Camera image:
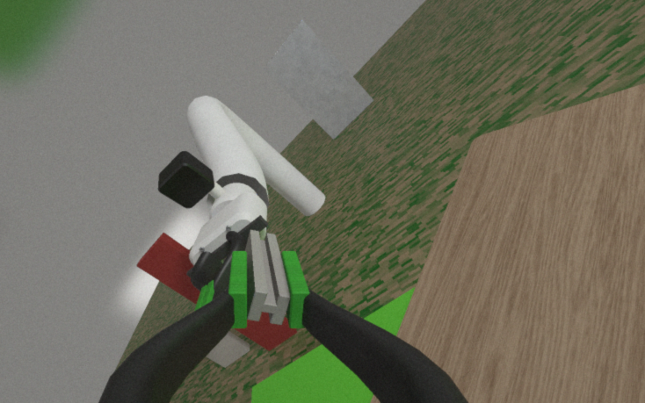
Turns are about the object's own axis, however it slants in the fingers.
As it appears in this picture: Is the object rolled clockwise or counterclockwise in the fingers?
Clockwise

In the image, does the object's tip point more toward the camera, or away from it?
Away
